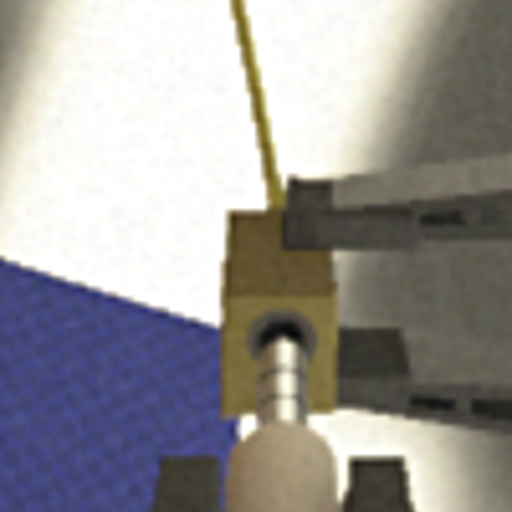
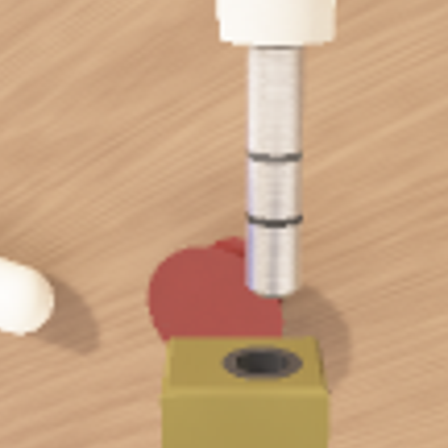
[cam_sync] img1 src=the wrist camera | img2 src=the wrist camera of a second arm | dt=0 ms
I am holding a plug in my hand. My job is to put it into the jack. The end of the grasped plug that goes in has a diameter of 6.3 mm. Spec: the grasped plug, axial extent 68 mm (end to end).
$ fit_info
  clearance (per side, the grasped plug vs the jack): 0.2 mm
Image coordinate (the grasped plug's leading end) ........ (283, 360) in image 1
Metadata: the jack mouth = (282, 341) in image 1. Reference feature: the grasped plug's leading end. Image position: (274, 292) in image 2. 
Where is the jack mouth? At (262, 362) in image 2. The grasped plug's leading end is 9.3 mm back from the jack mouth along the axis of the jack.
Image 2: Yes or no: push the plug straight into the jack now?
No. Shift the plug 1.4 mm to the left. Then guide it straight in.
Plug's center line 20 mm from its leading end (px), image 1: (283, 430)
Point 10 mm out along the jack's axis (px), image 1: (282, 372)
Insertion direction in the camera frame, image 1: [-0.02, -0.31, 0.95]
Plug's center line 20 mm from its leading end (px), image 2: (275, 126)
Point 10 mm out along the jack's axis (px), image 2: (262, 286)
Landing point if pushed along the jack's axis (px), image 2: (273, 363)
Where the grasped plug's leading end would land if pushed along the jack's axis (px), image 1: (282, 332)
